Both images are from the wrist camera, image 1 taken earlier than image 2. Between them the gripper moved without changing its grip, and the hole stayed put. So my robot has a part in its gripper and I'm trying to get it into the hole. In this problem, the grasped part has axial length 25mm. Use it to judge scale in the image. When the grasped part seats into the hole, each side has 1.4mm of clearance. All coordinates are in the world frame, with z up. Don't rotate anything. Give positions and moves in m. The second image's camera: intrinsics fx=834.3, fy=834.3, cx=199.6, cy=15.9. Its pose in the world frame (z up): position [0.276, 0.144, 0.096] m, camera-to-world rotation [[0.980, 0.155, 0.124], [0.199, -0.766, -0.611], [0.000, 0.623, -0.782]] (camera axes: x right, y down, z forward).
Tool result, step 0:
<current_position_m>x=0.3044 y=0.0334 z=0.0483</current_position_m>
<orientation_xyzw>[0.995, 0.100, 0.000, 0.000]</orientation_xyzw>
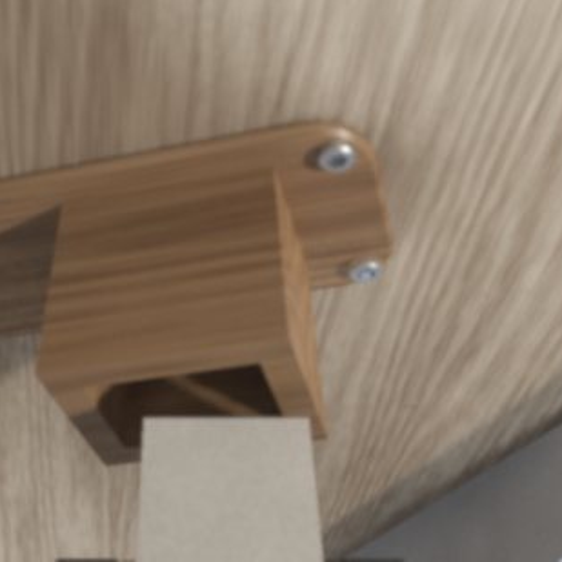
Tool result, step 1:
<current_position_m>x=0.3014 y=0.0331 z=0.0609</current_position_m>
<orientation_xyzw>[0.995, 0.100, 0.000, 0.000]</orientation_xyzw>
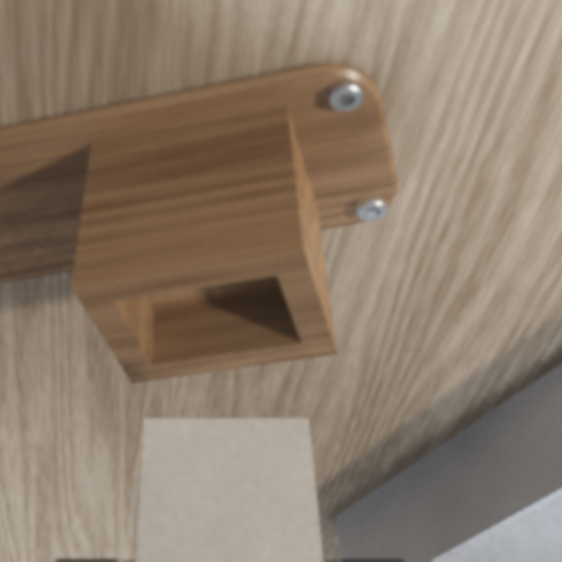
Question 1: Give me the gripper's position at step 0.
x=0.3044 y=0.0334 z=0.0483

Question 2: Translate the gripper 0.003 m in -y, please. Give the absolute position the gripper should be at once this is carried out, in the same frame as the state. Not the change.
x=0.3014 y=0.0301 z=0.0609
